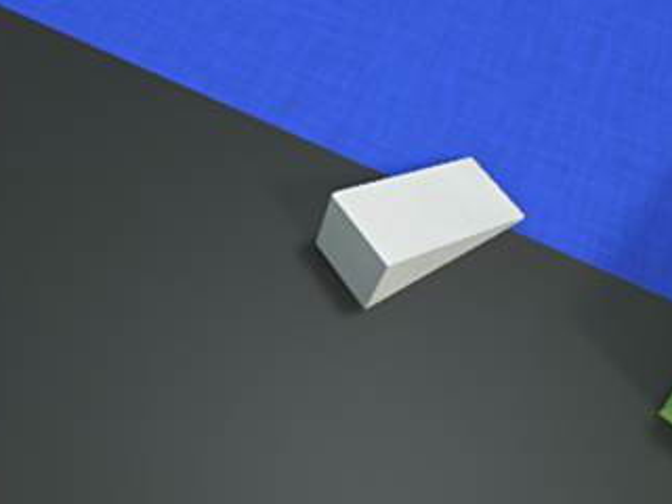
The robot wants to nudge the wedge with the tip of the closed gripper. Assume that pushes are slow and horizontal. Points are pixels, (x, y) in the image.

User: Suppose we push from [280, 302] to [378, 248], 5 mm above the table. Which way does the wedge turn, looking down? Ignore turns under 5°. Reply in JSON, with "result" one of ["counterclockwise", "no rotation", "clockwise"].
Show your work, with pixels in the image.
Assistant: In the image, it goes mostly right.
The center of mass is at [406, 228]. Projected to the push's height, it's at [401, 236].
The push's line passes through the center of mass.
Pushing right, through the center of mass, slides it with almost no turn.
Answer: {"result": "no rotation"}
